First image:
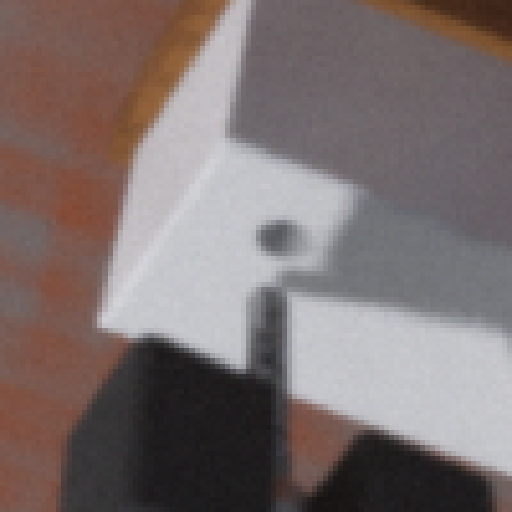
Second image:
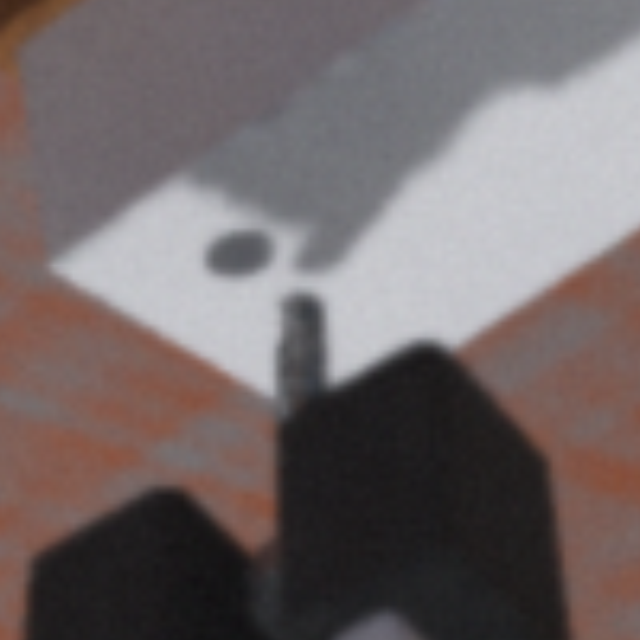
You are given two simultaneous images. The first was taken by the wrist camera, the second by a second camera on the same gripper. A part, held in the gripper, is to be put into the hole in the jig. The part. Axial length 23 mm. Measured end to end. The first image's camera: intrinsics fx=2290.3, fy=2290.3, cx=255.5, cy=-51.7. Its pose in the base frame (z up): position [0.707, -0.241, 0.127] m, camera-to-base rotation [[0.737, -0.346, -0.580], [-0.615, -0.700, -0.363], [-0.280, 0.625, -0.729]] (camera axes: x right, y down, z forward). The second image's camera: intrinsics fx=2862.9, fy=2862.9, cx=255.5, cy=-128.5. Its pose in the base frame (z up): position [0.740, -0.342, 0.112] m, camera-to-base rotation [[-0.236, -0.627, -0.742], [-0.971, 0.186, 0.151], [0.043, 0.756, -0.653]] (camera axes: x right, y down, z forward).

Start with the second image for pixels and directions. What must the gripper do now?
Swing the part's tail end 8 degrees right and 14 degrees away from the camera, pivoting on its tip. Move the part 3 mm left and 3 mm towards the camera. Then push it straight in.
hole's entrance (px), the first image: (285, 240)
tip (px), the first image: (266, 300)
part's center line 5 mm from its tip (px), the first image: (267, 347)
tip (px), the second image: (300, 310)
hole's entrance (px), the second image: (240, 253)
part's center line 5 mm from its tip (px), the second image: (301, 369)
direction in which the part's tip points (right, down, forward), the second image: [0.00, -0.50, 0.86]
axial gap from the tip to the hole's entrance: 2 mm
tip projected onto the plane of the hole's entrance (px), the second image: (292, 276)
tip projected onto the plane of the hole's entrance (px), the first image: (271, 272)
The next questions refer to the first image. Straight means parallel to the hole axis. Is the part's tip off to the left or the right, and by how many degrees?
The left, 6°
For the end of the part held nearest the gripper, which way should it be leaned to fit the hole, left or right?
left
